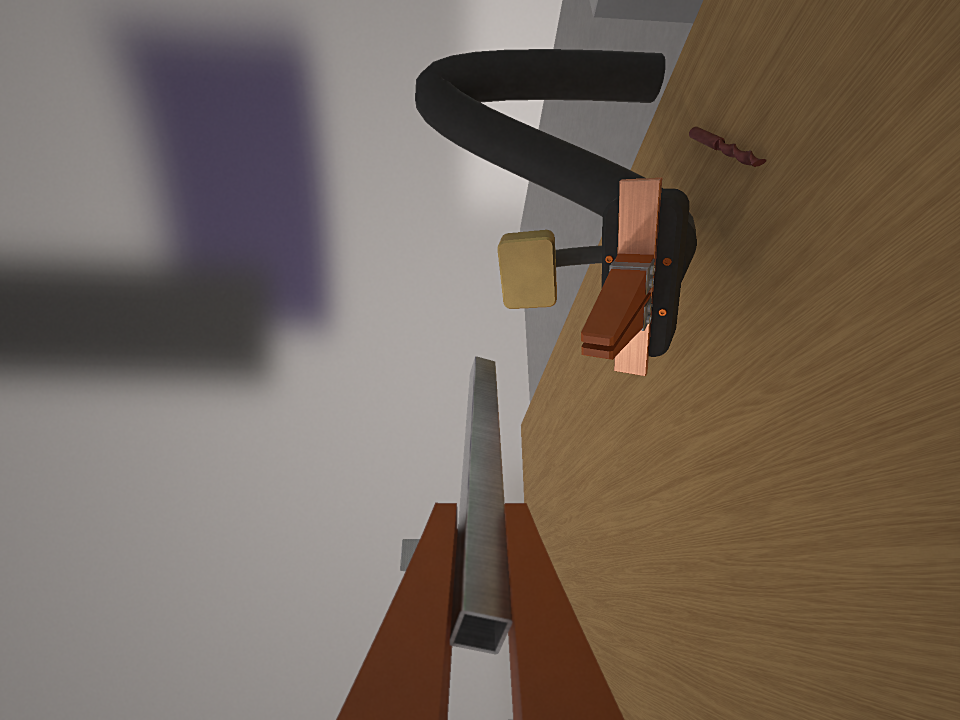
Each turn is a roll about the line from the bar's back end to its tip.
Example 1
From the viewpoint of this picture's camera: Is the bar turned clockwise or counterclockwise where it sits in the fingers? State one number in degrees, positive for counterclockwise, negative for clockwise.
-15.7
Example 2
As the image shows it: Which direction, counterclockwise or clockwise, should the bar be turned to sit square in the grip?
Counterclockwise
